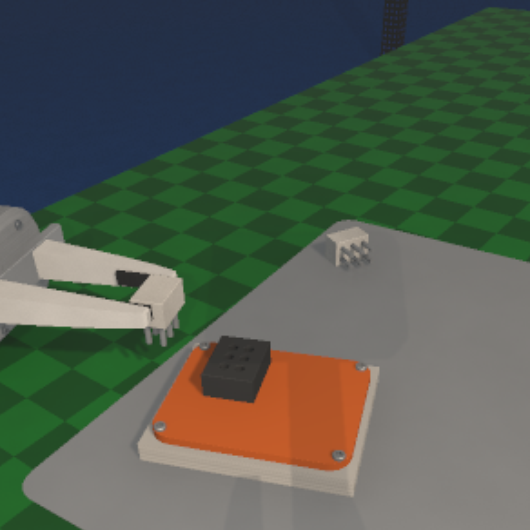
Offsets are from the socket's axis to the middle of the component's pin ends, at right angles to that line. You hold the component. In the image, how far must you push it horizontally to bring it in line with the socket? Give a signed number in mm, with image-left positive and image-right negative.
-35.5 mm
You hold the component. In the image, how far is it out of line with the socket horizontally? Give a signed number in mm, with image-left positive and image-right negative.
+35.5 mm
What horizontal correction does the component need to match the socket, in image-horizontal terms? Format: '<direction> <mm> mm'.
right 35.5 mm
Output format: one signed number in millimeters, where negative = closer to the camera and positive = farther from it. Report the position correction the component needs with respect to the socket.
-21.0
